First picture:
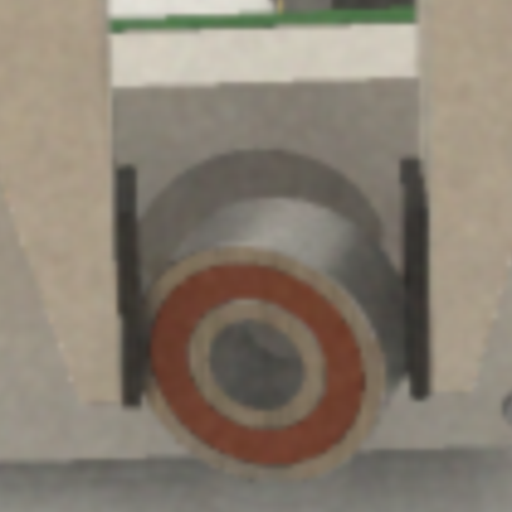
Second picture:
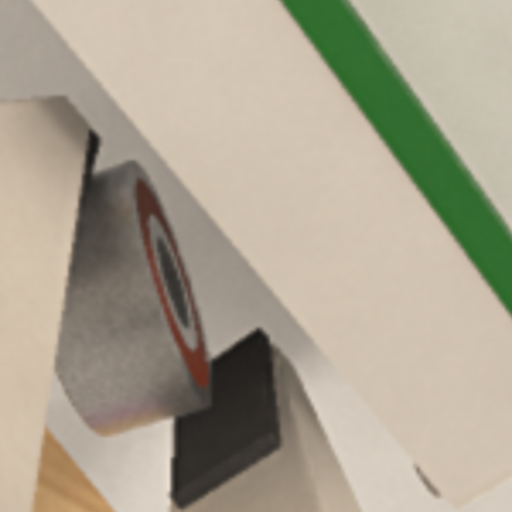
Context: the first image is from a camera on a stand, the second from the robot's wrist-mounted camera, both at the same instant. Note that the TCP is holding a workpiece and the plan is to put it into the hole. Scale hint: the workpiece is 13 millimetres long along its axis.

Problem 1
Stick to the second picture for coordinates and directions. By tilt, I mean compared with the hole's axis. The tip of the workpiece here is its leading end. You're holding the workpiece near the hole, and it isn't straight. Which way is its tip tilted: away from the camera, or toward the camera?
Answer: away
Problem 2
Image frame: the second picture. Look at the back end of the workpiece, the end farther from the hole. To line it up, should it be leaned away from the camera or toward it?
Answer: Away
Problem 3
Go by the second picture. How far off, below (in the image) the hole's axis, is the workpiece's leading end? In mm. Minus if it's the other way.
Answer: 3
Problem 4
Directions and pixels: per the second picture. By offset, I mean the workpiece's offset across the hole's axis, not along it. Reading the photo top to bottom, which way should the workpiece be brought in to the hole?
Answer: Toward the top
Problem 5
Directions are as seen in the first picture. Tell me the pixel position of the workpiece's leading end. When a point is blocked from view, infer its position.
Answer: [290, 315]
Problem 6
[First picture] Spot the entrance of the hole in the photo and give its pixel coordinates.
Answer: [260, 265]
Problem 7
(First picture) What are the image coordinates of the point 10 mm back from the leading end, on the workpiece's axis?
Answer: [263, 354]
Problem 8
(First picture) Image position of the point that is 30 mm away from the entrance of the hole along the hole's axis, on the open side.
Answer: [266, 387]
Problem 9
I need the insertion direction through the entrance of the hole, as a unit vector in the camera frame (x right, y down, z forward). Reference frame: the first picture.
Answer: [-0.01, -0.32, 0.95]
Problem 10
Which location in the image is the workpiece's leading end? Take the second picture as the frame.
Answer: [173, 282]
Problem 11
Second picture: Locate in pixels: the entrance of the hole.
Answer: [254, 191]
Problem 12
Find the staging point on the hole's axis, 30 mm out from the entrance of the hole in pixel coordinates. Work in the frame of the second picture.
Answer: [53, 335]
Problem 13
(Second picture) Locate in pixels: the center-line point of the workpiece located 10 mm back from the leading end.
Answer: [93, 307]
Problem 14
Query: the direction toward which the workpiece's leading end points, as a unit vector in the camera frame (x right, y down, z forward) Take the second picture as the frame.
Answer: [0.95, -0.30, -0.12]
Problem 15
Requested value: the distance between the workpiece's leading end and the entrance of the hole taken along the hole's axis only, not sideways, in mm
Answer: 14
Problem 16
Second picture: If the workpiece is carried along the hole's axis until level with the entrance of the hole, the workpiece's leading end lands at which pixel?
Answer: [271, 213]
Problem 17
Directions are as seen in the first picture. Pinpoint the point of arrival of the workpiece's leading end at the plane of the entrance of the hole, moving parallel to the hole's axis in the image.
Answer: [286, 260]
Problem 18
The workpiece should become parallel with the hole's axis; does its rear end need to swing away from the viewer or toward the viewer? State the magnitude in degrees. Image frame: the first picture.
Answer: 1 degree away
